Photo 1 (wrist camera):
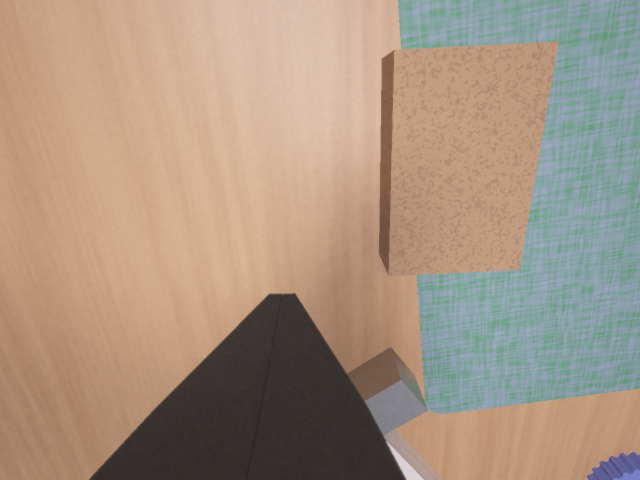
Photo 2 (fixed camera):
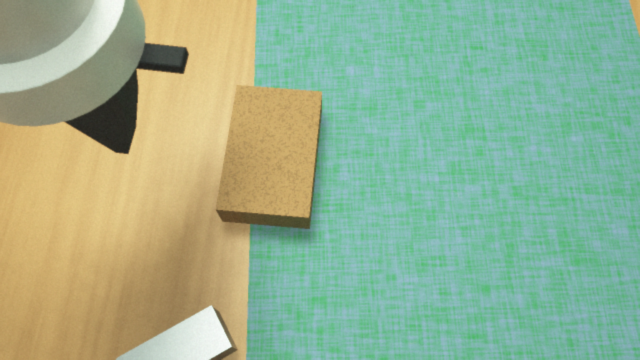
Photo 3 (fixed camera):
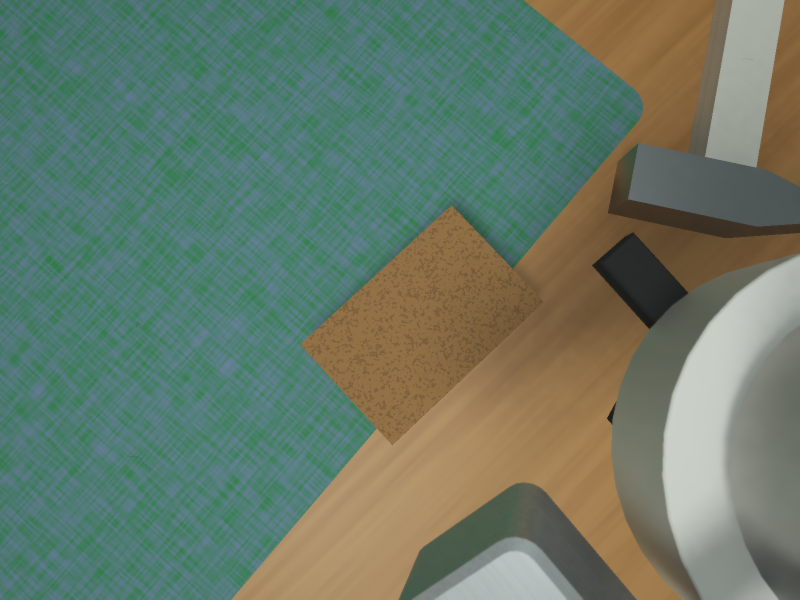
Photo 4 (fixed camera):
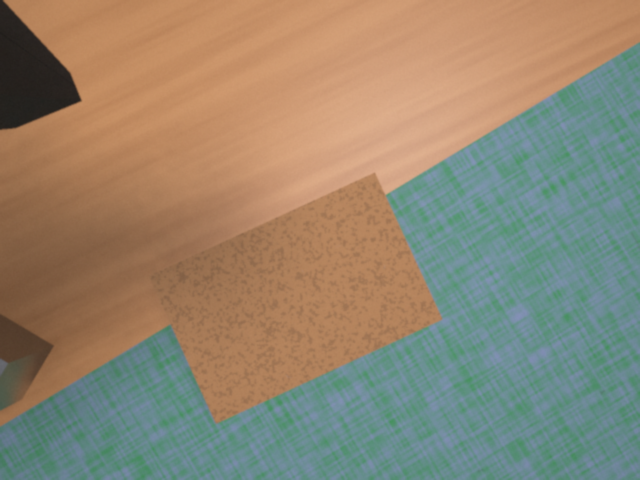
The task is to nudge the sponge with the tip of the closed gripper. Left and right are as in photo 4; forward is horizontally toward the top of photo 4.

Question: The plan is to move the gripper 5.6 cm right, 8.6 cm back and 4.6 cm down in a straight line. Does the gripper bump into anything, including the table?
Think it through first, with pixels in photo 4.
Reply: Path of the gripper's tip: (46, 102) to (289, 390)
Height above the table: 8.5 cm to 3.8 cm
Nothing is in the way.
Answer: No
